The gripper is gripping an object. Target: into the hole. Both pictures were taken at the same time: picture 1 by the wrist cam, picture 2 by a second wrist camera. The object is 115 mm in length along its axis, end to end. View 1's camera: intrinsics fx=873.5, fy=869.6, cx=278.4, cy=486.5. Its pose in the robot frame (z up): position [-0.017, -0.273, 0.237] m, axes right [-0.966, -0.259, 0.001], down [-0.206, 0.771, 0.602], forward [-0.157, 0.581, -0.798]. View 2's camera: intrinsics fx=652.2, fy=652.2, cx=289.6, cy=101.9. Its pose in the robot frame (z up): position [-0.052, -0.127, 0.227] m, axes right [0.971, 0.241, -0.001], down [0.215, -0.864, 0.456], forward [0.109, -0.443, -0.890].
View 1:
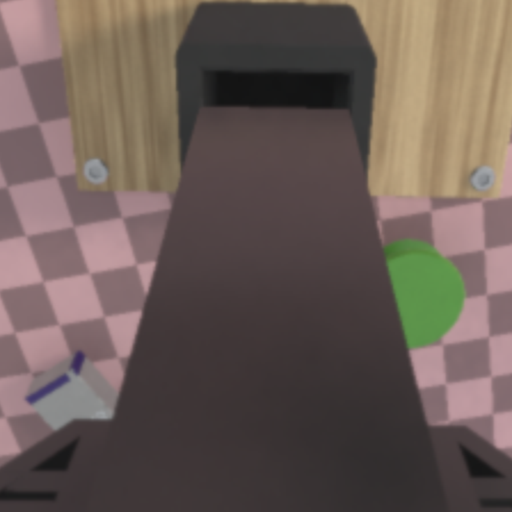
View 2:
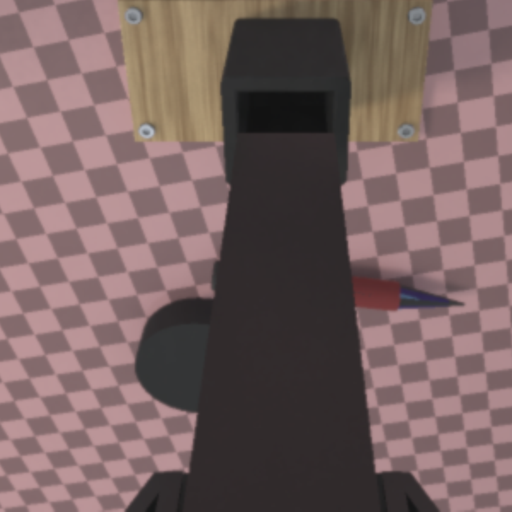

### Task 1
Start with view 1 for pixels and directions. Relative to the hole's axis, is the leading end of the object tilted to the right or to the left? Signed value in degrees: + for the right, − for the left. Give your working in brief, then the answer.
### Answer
Leading end at (273, 182)
50 mm back along its center line: (271, 300)
If it were straight, that would be at (272, 300)
The difference has a component of 0.5 px to the left
At about 7.33 px/mm, that's 0.5 / 7.33 = 0.1 mm
Its back end leans asin(0.1 / 50) = 0° that way
So: 0
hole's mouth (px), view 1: (274, 149)
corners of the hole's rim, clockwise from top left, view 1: (201, 71), (350, 74), (340, 219), (206, 217)
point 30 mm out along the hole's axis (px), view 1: (274, 199)
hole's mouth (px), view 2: (286, 134)
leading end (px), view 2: (286, 173)
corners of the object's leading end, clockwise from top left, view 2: (237, 132), (334, 132), (331, 211), (240, 211)
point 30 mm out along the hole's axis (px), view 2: (285, 191)
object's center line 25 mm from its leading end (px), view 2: (285, 230)
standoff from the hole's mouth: 21.3 mm
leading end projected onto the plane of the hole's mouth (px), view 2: (286, 134)
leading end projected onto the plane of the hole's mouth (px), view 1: (273, 148)
